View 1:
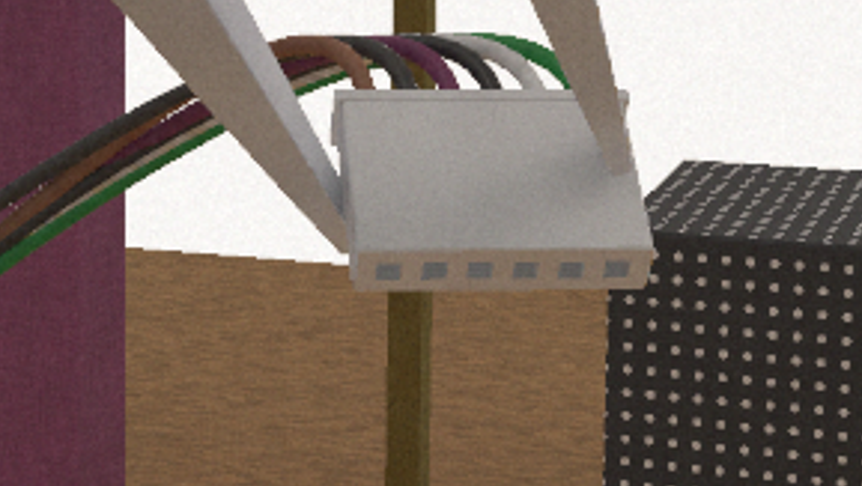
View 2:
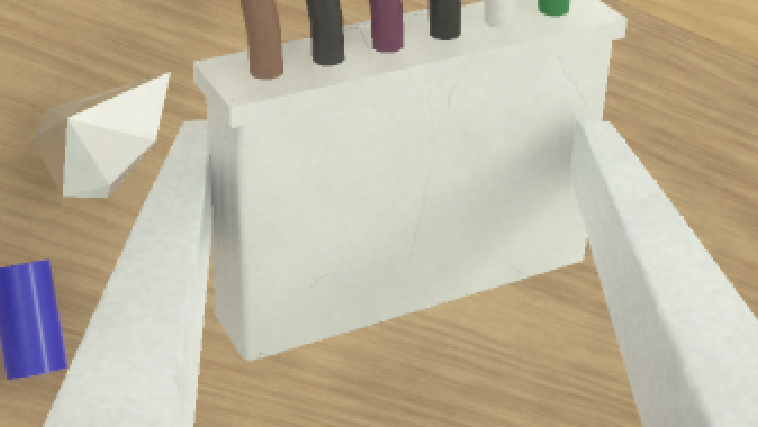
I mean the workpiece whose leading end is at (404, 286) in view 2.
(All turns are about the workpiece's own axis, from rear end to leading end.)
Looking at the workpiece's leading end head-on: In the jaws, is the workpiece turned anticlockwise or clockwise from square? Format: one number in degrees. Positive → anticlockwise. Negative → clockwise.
-25
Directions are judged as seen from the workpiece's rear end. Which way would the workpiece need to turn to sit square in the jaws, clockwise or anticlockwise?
clockwise
